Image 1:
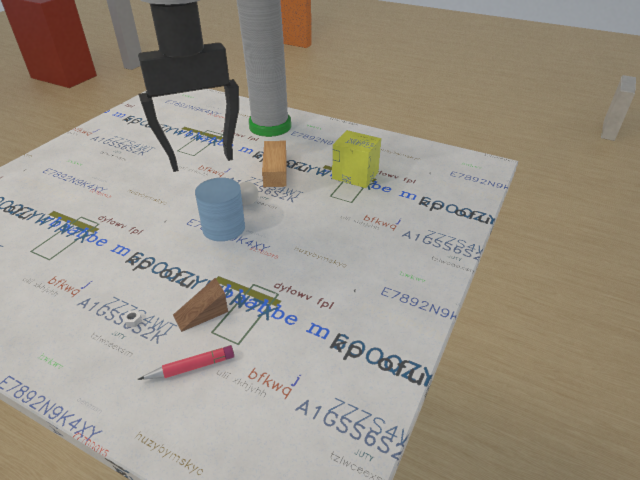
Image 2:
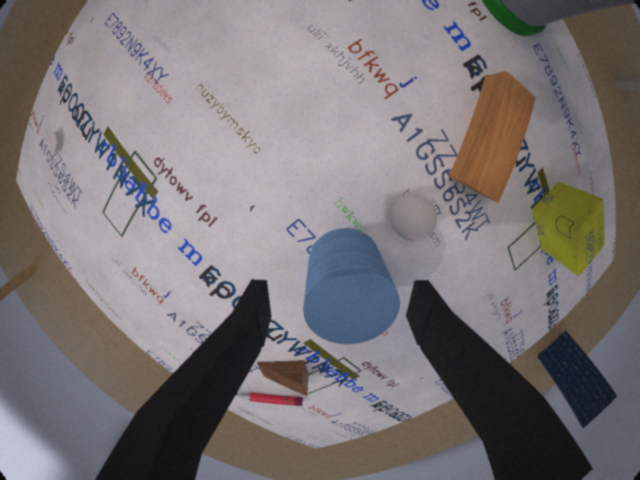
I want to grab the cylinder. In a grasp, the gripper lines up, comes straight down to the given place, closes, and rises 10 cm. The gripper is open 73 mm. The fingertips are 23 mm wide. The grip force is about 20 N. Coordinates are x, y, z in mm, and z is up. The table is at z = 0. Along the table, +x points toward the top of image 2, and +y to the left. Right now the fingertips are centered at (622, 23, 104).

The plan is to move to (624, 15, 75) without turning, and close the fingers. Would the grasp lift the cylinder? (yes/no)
no
